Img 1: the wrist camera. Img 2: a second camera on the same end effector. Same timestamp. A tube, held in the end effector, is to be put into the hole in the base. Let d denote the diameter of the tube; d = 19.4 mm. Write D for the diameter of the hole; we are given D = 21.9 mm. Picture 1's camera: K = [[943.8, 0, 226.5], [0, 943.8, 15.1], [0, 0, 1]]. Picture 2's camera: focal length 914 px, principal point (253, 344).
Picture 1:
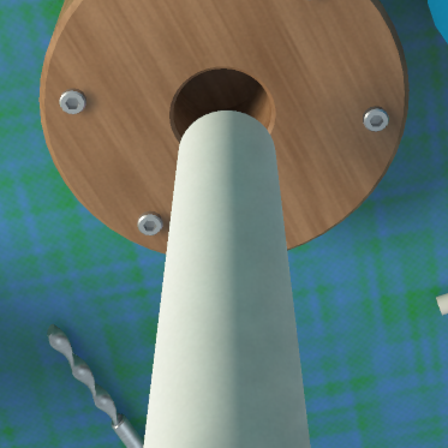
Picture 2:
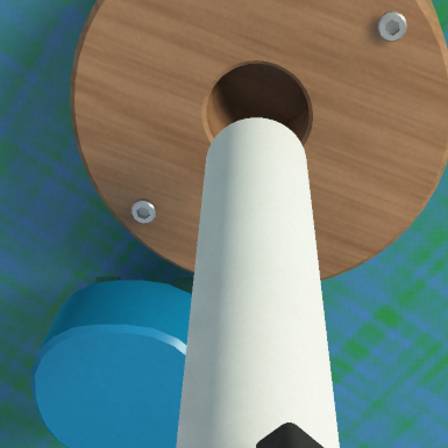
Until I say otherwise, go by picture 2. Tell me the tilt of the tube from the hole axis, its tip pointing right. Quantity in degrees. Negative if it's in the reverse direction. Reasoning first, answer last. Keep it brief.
Tip at (256, 165)
50 mm back along its center line: (256, 306)
If it were straight, that would be at (228, 298)
The difference has a component of 29.9 px right
At about 6.81 px/mm, that's 29.9 / 6.81 = 4.4 mm
Its tail end leans asin(4.4 / 50) = 5° that way, so its tip points left
Answer: -5

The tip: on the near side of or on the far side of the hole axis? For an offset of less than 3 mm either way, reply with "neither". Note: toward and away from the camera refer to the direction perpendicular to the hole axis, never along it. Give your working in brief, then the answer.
Picture 2: tip at (256, 165), hole at (257, 116)
Picture 1: tip at (226, 155), hole at (222, 115)
Let g be the gap along the axis, d the offset away from picture 2's camera, and s the offset to the right in picture 2
s ≈ 2.0 mm
In picture 2 it looks 9.0 mm out along the axis: 0.34 g + 0.94 d - 0.01 s = 9.0
In picture 1 it looks 8.0 mm out along the axis: 0.45 g - 0.45 d - 0.77 s = 8.0
Solving: g = 22.6 mm, d = 1.4 mm
Answer: neither
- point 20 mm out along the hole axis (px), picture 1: (226, 159)
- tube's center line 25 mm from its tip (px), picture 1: (226, 216)
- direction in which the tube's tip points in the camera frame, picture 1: [0.00, -0.28, 0.96]
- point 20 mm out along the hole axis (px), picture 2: (248, 152)
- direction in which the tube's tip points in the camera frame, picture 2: [0.00, -0.58, 0.82]
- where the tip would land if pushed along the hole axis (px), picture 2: (264, 124)
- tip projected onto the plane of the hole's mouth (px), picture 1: (222, 105)
